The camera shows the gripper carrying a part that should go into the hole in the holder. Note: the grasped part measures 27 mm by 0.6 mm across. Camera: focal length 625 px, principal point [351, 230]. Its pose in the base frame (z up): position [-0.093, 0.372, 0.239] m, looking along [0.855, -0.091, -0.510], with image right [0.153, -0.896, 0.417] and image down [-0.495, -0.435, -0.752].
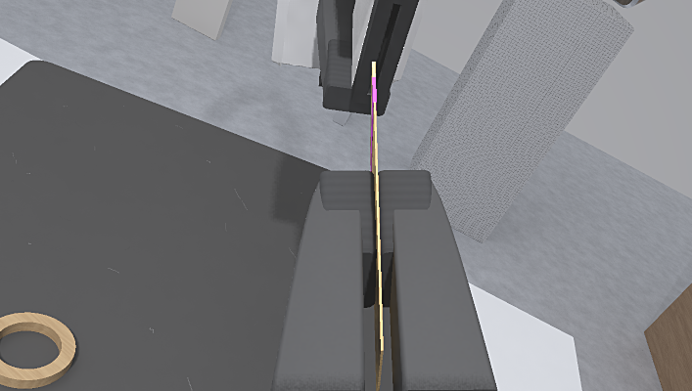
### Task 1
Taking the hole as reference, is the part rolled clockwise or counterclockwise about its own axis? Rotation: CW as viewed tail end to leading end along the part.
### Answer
Counterclockwise
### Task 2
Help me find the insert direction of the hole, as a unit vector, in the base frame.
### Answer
[0.88, 0.31, 0.36]
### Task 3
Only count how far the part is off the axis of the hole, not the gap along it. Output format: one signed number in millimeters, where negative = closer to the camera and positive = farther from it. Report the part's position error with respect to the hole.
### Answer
-9.7
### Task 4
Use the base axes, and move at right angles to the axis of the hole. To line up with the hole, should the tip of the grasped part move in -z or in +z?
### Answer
-z
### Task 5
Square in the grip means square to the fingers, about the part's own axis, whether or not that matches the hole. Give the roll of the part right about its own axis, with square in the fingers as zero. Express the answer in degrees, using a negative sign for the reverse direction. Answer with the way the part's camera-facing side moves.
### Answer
0.0
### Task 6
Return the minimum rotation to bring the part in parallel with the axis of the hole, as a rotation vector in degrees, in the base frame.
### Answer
[0, 2, -2]
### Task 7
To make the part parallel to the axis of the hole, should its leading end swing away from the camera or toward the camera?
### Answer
Away
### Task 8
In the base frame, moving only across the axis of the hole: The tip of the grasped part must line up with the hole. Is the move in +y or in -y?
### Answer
-y
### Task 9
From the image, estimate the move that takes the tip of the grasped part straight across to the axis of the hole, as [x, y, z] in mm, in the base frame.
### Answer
[4.7, -5.8, -6.7]
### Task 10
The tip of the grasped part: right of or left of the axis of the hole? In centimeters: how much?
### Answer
Left, 0.26 cm
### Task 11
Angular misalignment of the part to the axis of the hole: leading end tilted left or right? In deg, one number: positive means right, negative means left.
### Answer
-0.6
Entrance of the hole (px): [383, 53]
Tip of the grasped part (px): [372, 110]
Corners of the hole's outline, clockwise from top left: [393, 4], [400, 5], [374, 94], [367, 93]
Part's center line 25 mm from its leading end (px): [375, 213]
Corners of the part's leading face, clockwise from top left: [371, 63], [375, 63], [372, 149], [369, 149]
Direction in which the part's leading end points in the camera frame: [0.00, -0.86, 0.51]
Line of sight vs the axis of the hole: 41.3°
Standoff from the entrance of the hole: 2.81 cm
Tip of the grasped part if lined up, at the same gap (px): [385, 141]
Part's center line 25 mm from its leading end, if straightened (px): [373, 210]
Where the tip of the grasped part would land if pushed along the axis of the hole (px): [371, 20]
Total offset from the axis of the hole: 1.00 cm
